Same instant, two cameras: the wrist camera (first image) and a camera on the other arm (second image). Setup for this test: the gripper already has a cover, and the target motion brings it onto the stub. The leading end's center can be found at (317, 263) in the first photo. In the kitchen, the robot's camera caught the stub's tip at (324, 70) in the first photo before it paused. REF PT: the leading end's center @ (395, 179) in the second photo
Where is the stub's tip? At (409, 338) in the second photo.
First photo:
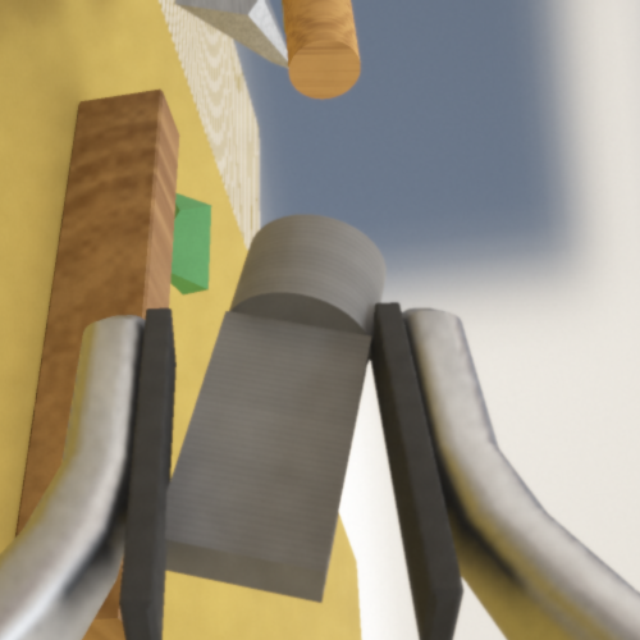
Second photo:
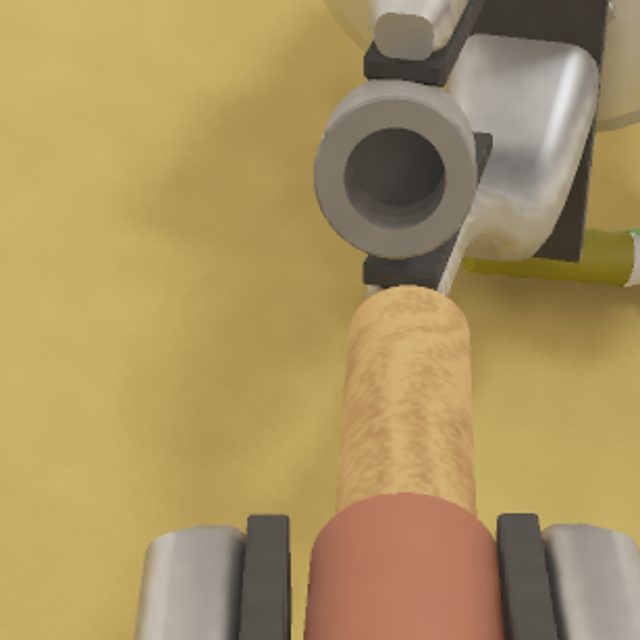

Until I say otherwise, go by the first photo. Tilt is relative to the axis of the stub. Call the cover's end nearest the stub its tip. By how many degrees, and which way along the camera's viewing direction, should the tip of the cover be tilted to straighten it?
3° toward the camera
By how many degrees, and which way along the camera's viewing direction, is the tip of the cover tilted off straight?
3° away from the camera
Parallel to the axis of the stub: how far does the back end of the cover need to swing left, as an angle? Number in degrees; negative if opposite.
-14
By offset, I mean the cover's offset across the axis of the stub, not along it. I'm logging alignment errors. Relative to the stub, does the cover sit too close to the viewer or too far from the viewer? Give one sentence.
It sits too far from the viewer.
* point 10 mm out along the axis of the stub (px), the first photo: (331, 125)
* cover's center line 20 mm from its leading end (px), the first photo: (276, 424)
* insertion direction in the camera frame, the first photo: [-0.04, -0.79, 0.61]
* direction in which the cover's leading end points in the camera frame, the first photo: [0.21, -0.76, 0.62]
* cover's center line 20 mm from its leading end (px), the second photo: (401, 133)
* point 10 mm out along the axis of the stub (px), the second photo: (410, 266)
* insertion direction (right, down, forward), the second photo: [-0.01, 0.64, -0.77]
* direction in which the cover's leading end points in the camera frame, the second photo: [-0.02, 0.42, -0.91]
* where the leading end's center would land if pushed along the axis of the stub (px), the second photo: (388, 371)
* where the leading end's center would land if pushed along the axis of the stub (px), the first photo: (300, 80)
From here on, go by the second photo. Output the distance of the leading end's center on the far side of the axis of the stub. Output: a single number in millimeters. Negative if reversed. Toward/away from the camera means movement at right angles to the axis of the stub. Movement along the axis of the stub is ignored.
2.8
